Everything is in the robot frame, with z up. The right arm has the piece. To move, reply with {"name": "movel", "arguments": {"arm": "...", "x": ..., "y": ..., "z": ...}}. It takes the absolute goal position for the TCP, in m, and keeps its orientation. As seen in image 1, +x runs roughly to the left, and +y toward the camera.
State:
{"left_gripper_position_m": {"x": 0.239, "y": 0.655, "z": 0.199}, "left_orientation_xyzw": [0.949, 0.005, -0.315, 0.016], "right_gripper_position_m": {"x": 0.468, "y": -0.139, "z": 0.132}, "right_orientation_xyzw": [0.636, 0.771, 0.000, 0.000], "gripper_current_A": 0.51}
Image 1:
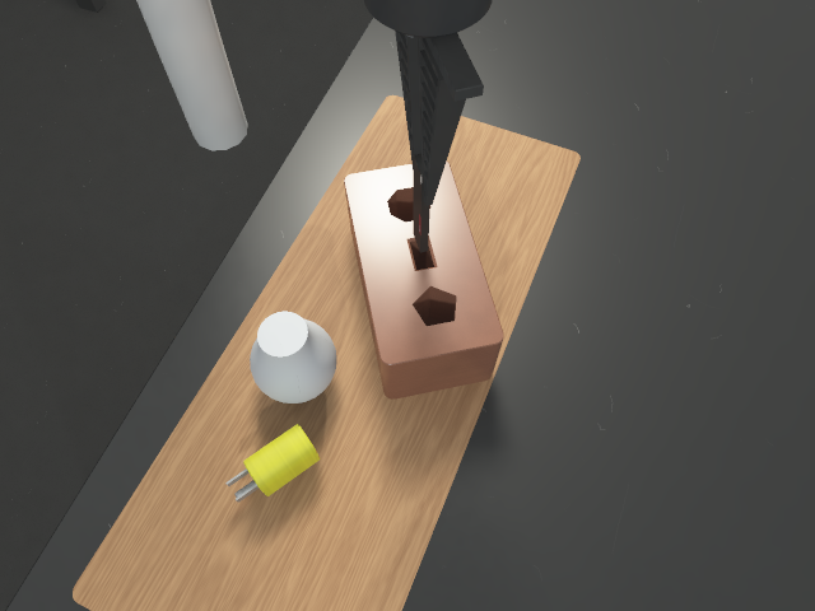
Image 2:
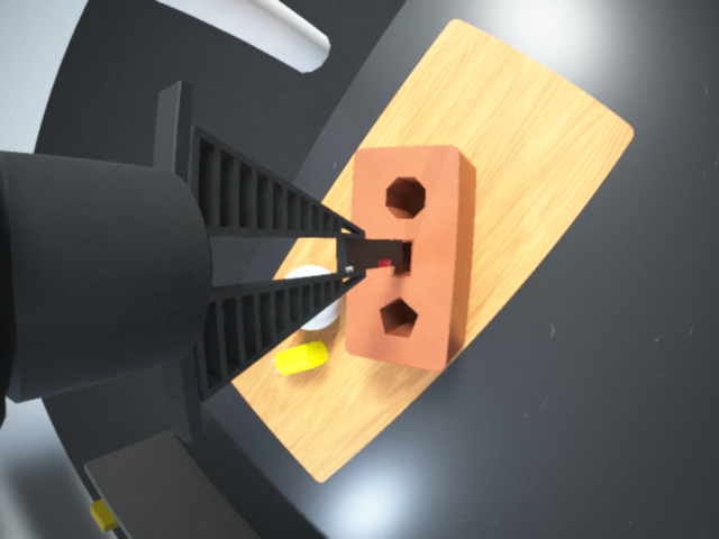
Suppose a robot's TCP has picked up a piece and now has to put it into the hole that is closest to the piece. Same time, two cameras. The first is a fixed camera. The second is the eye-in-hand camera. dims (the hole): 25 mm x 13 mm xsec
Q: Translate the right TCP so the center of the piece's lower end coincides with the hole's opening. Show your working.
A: Now at {"x": 0.468, "y": -0.139, "z": 0.132}
Move by {"x": -0.001, "y": 0.005, "z": -0.007}
x: 0.468 - 0.001 = 0.467
y: -0.139 + 0.005 = -0.134
z: 0.132 - 0.007 = 0.125
So: {"name": "movel", "arguments": {"arm": "right", "x": 0.467, "y": -0.134, "z": 0.125}}
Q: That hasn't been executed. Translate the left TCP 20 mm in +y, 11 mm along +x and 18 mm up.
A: {"name": "movel", "arguments": {"arm": "left", "x": 0.250, "y": 0.675, "z": 0.217}}
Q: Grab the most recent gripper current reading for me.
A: 0.51 A
